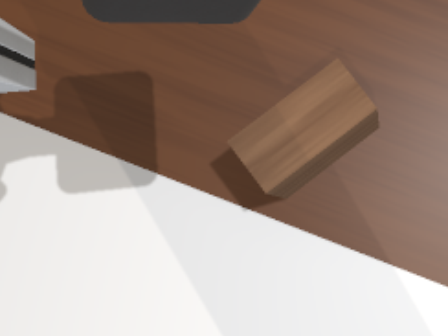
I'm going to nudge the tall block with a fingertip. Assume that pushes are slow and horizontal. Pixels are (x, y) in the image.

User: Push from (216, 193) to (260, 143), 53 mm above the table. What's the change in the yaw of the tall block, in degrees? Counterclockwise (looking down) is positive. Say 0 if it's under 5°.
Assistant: -22
